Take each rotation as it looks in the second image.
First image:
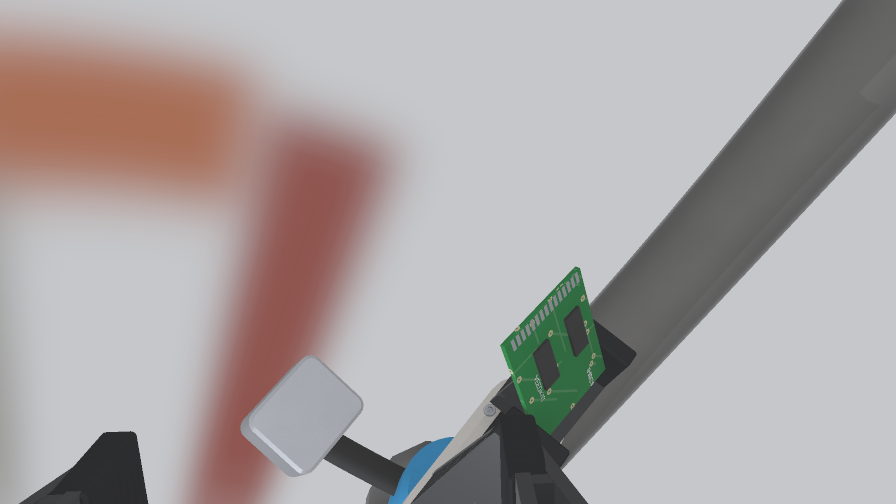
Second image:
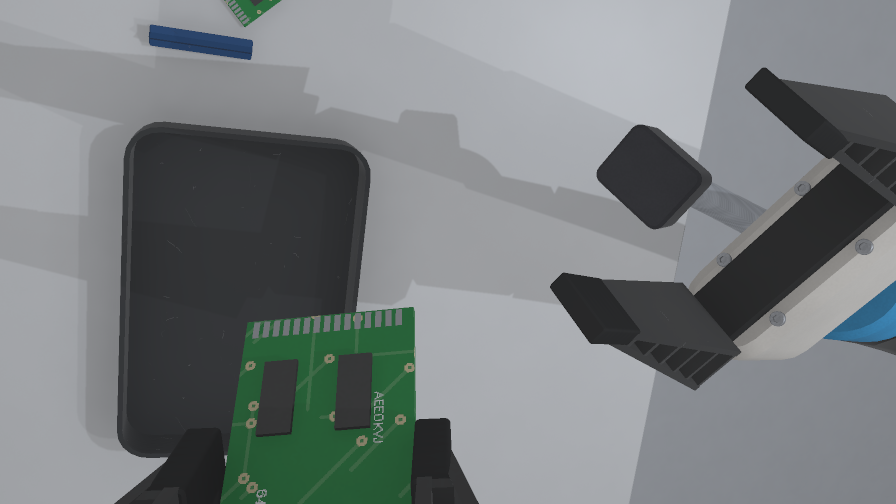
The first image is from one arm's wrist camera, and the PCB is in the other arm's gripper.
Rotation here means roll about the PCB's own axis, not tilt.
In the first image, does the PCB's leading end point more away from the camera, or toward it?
toward
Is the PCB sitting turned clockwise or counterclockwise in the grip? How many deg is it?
5 degrees counterclockwise
